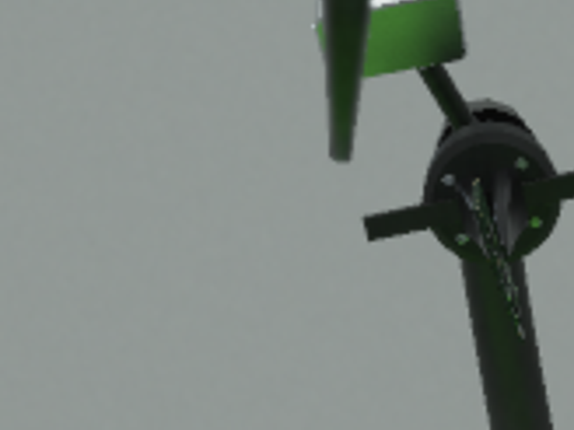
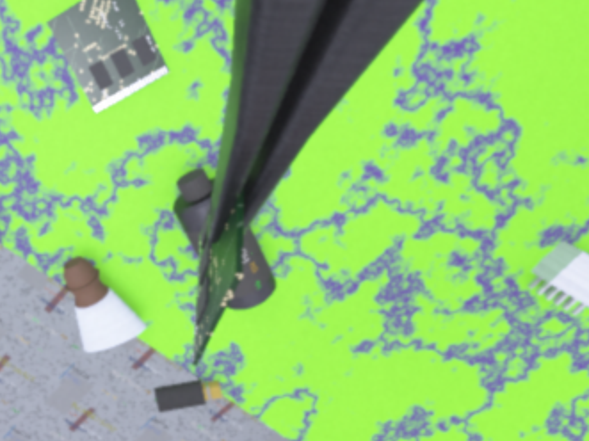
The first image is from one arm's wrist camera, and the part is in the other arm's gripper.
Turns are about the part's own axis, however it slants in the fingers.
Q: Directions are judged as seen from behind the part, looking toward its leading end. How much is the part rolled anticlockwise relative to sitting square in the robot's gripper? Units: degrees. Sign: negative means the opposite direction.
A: -6
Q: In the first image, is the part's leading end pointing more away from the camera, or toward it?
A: Toward
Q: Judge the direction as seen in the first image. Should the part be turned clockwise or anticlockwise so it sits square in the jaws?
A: Clockwise
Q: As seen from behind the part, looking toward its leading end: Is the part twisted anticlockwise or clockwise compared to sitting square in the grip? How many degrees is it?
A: 6 deg clockwise
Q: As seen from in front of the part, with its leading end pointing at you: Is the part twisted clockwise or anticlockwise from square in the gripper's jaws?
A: Anticlockwise
